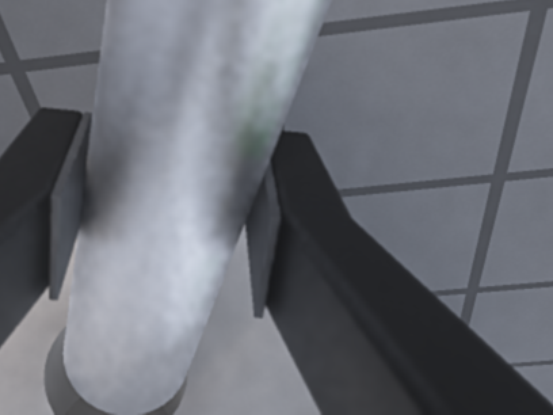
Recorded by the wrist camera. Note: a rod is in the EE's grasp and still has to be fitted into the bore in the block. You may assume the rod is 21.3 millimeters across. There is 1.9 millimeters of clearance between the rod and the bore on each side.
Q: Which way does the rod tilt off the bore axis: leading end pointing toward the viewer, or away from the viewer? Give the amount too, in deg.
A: 1° toward

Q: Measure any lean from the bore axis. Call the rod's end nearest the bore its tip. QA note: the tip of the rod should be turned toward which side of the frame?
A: Right

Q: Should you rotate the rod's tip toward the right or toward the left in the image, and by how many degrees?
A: Toward the right, 6°
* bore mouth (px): (116, 369)
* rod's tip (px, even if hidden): (125, 356)
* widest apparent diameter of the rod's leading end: 101 px
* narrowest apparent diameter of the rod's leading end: 96 px
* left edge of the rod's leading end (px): (74, 354)
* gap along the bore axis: 5 mm
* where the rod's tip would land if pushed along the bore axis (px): (125, 369)
